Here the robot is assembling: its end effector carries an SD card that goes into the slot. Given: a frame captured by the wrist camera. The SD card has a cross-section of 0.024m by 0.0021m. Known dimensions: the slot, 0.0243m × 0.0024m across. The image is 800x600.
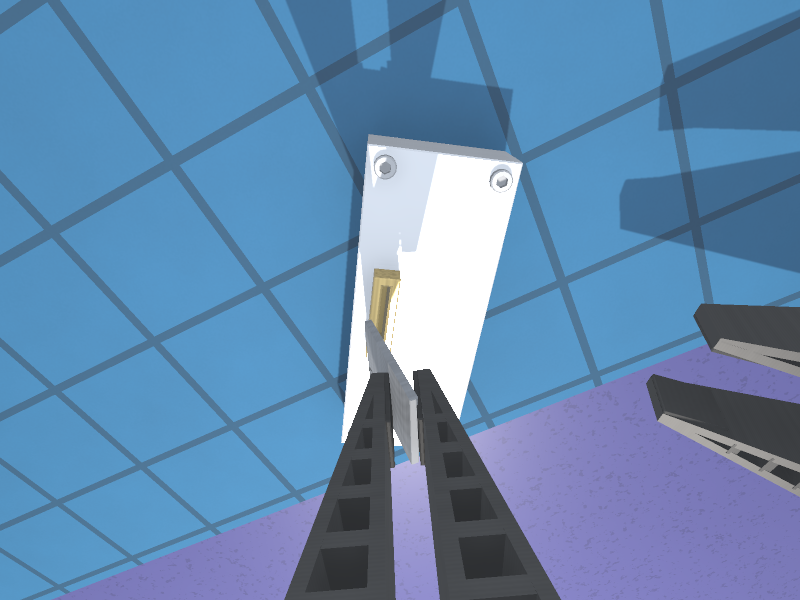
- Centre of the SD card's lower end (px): [370, 352]
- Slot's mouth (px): [382, 321]
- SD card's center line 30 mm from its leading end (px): [411, 427]
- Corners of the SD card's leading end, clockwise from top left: [363, 321], [371, 319], [376, 379], [370, 381]
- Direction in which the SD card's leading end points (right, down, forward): [-0.39, -0.51, 0.77]
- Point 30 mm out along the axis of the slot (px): [383, 382]
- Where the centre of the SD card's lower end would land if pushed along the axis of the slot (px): [370, 331]
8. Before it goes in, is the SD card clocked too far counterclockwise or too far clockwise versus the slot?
counterclockwise
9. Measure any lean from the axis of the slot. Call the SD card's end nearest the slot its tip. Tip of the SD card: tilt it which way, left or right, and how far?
20.1° to the right
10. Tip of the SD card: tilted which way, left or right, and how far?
20.1° to the left
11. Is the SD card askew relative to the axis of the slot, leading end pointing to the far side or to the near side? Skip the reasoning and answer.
Near side
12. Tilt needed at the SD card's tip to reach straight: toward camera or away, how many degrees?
Away, 5.5°
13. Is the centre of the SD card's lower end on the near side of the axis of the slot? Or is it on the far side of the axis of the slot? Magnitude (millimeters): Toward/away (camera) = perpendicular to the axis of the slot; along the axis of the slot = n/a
Far side, 3.7 mm
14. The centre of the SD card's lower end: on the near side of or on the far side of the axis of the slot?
Far side
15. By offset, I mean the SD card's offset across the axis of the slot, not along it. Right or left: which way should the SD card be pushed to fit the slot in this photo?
It should be pushed to the right.
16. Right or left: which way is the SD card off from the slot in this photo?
It's off to the left.
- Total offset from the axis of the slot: 5.2 mm
